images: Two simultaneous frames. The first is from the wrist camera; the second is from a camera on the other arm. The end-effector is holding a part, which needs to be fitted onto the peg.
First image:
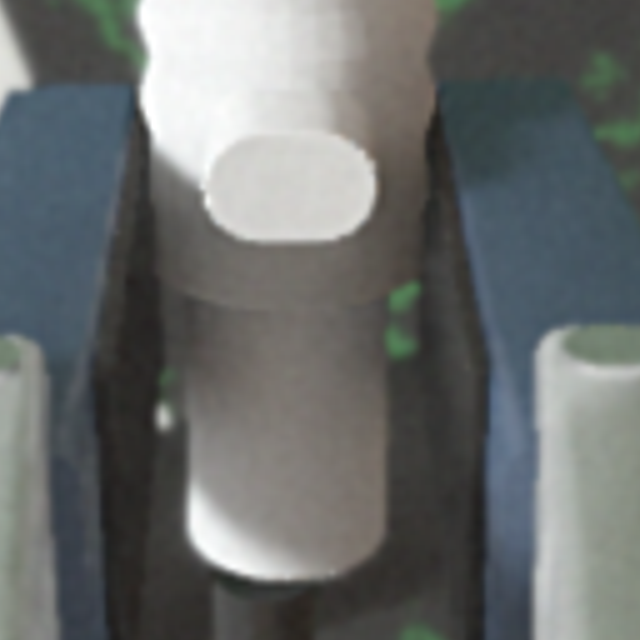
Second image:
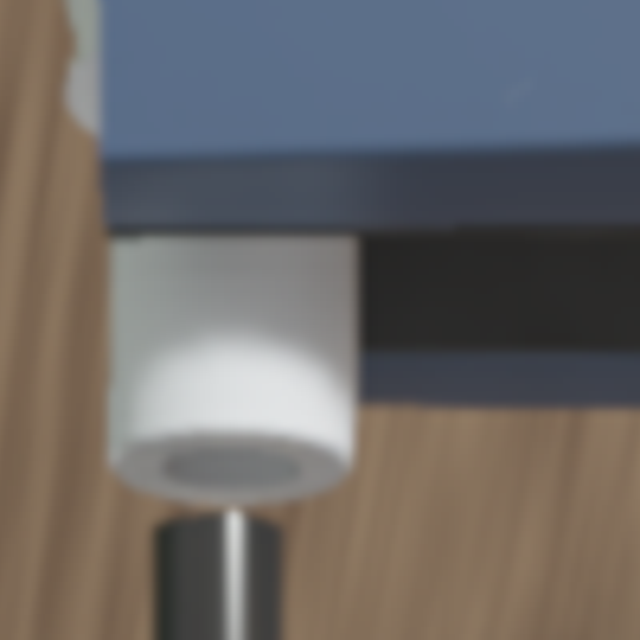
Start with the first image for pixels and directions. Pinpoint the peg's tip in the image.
[265, 573]

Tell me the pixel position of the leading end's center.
[287, 530]

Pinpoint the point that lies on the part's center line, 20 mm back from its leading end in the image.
[288, 256]

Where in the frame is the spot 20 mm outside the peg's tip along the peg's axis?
[261, 305]

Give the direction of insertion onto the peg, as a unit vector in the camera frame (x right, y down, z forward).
[0.01, 0.93, 0.38]

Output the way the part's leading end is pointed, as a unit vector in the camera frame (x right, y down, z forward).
[0.00, 0.92, 0.39]

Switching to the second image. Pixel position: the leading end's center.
[231, 469]

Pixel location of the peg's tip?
[217, 531]

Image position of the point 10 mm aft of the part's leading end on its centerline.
[232, 286]

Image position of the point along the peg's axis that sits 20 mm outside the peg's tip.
[217, 162]

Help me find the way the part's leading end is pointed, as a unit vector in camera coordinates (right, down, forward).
[-0.01, 0.99, -0.11]

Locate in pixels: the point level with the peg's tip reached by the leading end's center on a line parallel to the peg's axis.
[231, 540]

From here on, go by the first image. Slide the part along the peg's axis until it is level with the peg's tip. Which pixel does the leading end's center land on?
[287, 579]

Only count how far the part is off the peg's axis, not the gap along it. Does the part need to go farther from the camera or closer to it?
Farther from the camera, by 0.7 mm.
